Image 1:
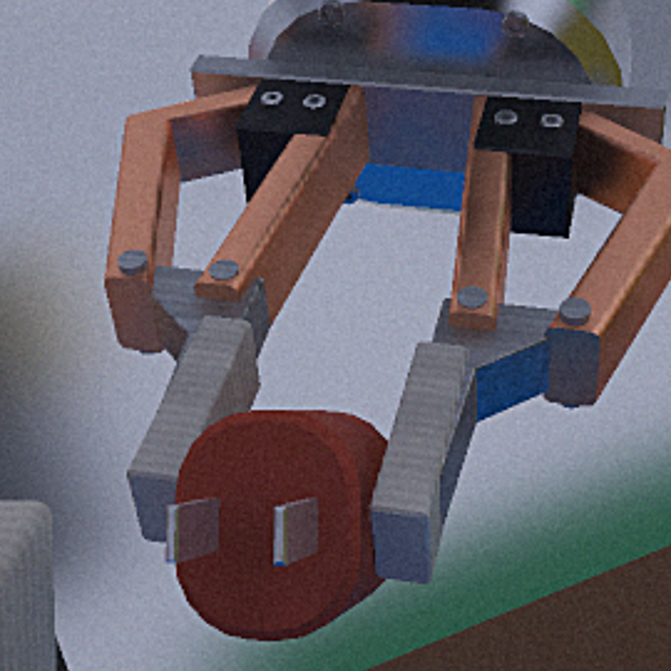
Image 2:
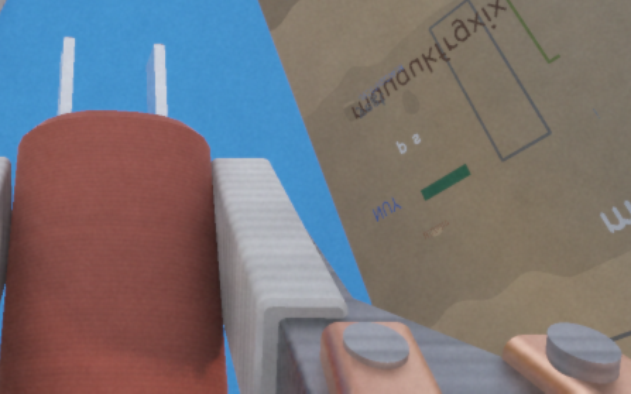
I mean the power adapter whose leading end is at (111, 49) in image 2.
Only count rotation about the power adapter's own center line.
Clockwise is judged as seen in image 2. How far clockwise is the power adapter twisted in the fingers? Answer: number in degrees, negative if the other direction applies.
8
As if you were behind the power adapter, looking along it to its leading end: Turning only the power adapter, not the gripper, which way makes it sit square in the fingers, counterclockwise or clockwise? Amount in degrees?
counterclockwise, 8 degrees
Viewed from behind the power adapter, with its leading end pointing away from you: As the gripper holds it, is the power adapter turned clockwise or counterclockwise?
clockwise
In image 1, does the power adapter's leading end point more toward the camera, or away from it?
toward
